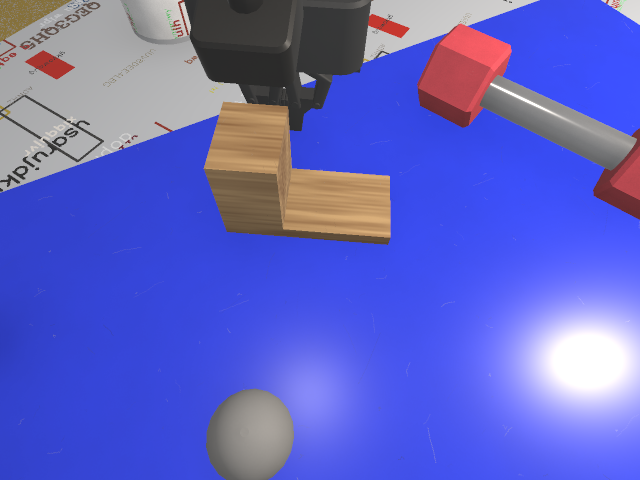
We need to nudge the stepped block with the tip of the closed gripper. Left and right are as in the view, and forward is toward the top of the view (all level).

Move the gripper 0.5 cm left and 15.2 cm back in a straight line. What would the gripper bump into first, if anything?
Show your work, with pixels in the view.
Path of the gripper's tip: [287, 124] to [267, 318]
Height above the table: 1.1 cm to 1.1 cm
After 3.3 cm, a finger hits the stepped block at [244, 134].
Answer: The stepped block
